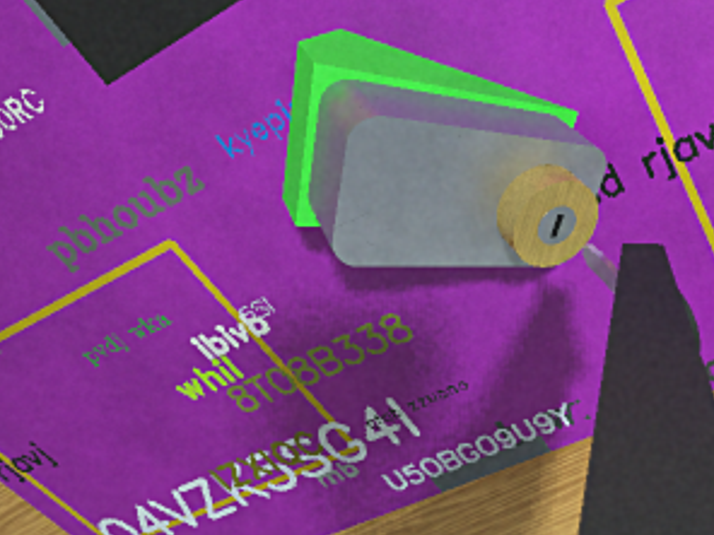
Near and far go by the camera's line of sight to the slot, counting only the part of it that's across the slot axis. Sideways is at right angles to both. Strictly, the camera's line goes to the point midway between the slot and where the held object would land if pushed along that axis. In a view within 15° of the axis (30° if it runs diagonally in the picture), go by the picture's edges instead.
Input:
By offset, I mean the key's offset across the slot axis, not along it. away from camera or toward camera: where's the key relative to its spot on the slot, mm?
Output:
toward camera, 5.0 mm

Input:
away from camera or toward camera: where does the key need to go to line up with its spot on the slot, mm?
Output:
away from camera, 5.0 mm
